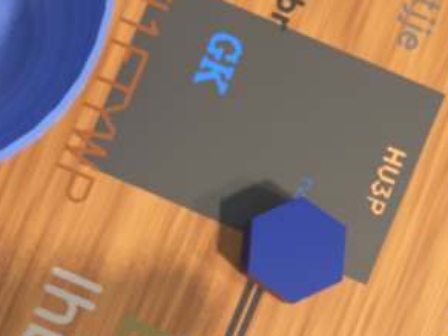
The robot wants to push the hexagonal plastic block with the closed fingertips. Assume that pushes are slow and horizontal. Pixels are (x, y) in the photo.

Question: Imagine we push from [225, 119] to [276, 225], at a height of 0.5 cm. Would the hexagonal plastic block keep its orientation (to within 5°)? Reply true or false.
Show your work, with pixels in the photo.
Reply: In the photo, it goes mostly down.
The center of mass is at [291, 250].
The push's line passes through the center of mass.
Pushing down, through the center of mass, slides it with almost no turn.
Answer: true
